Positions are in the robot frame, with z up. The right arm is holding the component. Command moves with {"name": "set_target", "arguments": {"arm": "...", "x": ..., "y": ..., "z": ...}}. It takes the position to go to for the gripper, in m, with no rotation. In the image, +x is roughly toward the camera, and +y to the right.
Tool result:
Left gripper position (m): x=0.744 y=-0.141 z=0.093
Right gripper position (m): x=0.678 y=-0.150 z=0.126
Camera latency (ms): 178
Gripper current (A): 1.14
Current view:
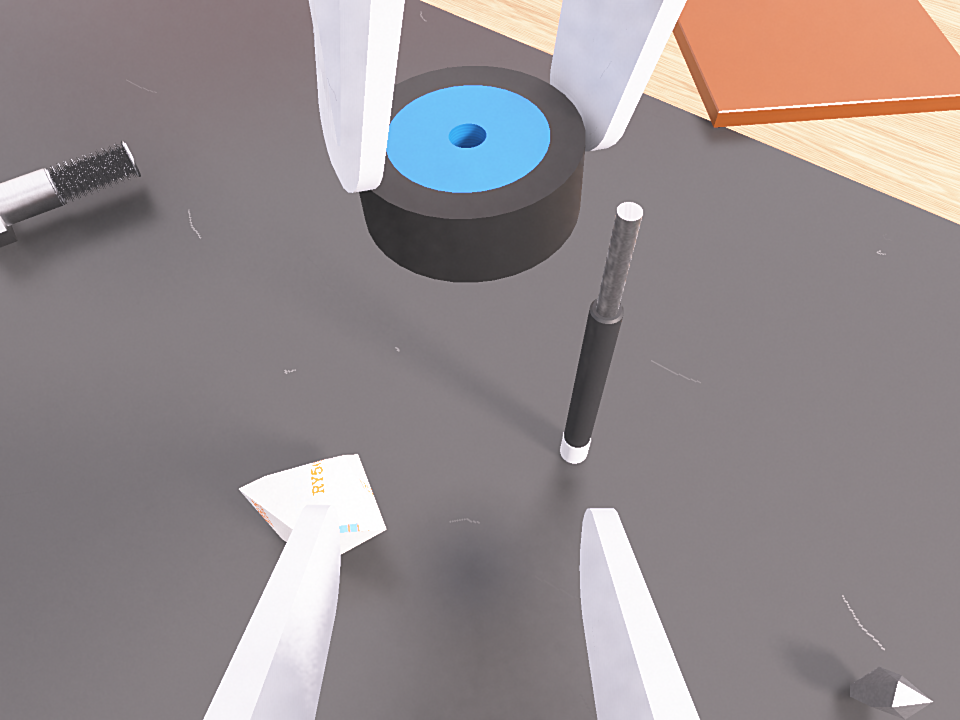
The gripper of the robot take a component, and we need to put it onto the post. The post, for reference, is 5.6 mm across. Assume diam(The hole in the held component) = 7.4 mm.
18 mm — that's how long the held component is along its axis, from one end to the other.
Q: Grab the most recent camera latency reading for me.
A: 178 ms
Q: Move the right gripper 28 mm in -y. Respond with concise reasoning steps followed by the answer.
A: Now at x=0.678 y=-0.150 z=0.126
Move by x=0.000 y=-0.028 z=0.000
x: 0.678 + 0.000 = 0.678
y: -0.150 - 0.028 = -0.178
z: 0.126 + 0.000 = 0.126
So: {"name": "set_target", "arguments": {"arm": "right", "x": 0.678, "y": -0.178, "z": 0.126}}
